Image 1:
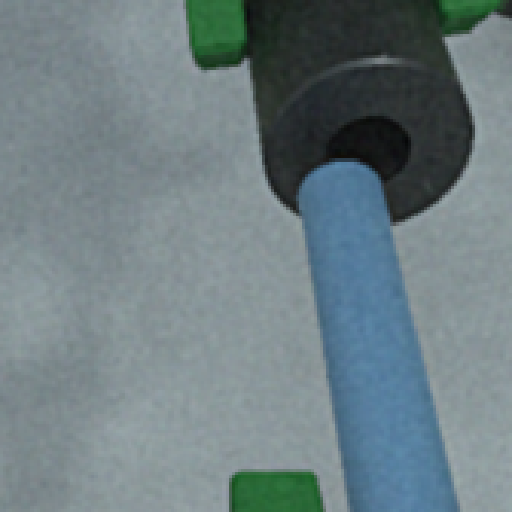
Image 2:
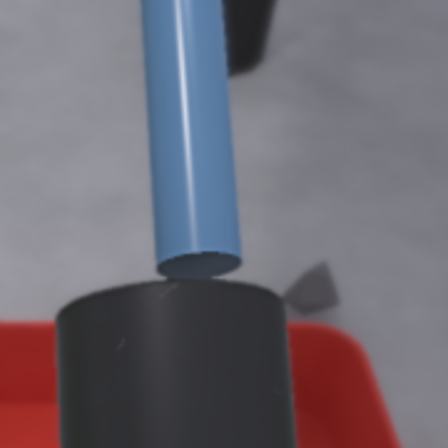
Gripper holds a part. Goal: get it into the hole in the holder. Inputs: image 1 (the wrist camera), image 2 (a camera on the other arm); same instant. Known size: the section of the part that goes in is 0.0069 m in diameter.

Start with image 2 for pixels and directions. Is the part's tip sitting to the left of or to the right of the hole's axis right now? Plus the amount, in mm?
right, 2.7 mm
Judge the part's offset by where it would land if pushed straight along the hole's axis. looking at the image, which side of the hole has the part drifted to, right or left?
right
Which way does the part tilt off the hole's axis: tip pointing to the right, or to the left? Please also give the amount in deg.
right, 0.3°
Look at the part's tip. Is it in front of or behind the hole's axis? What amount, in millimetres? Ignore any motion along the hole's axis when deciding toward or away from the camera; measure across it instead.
behind, 1.7 mm
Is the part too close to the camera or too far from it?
Too far
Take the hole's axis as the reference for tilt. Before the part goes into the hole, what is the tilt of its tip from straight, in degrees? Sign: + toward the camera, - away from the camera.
+2.0°
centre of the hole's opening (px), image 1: (368, 152)
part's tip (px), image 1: (339, 194)
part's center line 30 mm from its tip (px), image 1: (398, 482)
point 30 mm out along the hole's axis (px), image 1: (435, 412)
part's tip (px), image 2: (198, 266)
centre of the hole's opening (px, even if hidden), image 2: (167, 309)
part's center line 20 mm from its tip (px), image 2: (183, 46)
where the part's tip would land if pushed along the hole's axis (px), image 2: (201, 312)
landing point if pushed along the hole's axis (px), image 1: (333, 167)
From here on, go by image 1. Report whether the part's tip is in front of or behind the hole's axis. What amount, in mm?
behind, 0.6 mm
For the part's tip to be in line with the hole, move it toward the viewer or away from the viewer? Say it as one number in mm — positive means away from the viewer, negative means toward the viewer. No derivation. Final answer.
-0.6
